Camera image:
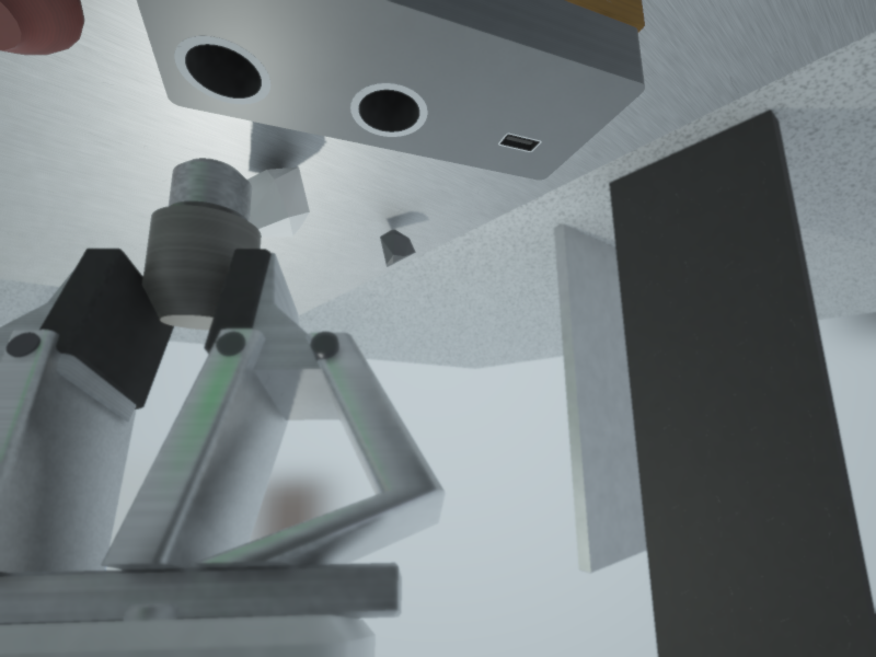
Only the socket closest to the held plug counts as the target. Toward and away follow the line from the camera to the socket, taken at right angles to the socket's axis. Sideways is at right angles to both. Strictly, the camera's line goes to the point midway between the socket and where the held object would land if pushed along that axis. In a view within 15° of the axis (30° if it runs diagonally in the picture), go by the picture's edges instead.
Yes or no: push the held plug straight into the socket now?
Yes. It's lined up and straight, so guide it straight in.
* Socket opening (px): (224, 73)
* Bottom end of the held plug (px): (214, 172)
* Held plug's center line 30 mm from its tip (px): (201, 298)
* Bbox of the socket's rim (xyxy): [184, 43, 261, 98]
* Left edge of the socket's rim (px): (184, 60)
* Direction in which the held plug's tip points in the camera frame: [-0.01, -0.98, 0.21]
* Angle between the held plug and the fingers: 22°
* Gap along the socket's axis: 26.6 mm
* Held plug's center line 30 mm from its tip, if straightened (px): (202, 298)
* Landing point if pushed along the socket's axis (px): (224, 73)
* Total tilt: 0°
